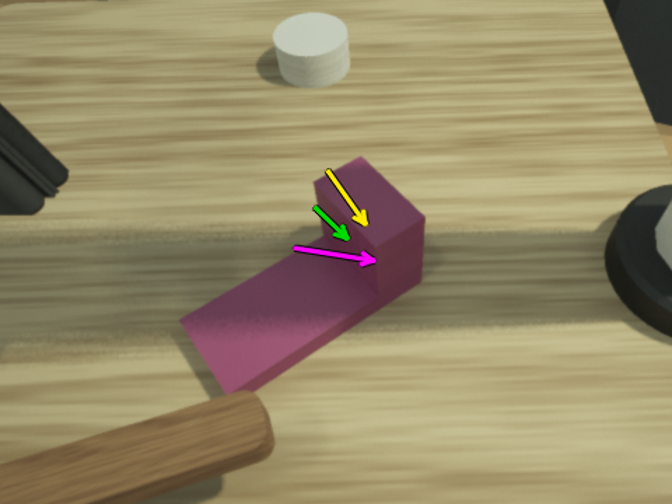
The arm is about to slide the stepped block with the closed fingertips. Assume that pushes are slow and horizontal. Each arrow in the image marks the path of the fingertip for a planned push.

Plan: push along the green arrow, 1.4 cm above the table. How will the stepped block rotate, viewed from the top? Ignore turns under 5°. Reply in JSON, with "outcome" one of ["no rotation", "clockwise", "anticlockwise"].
{"outcome": "clockwise"}
